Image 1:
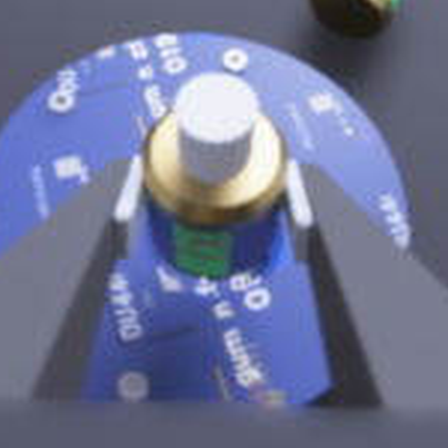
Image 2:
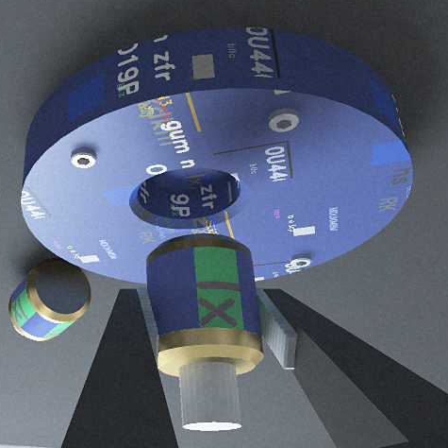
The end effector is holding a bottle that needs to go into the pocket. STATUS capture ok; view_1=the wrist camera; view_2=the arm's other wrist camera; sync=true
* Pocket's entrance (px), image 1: (213, 235)
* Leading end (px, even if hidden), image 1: (213, 226)
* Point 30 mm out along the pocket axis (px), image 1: (219, 172)
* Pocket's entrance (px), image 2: (188, 201)
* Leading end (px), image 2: (197, 251)
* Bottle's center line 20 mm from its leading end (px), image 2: (204, 335)
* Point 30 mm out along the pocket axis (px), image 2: (195, 314)
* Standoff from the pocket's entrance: 16 mm
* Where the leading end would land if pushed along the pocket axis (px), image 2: (193, 191)
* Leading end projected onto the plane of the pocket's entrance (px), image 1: (210, 255)

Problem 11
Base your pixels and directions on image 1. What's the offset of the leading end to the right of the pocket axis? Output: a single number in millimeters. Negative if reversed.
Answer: 0

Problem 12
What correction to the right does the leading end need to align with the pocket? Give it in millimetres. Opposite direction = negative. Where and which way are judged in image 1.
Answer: 0

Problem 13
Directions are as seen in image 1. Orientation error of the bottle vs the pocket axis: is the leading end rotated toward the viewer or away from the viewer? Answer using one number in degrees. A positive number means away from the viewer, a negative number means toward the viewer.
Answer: -3

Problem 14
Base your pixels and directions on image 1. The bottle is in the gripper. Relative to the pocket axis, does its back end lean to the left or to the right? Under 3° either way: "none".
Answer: none

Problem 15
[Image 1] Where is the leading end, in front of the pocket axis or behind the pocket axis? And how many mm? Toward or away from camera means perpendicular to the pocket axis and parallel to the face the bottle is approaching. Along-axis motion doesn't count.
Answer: 5 mm in front
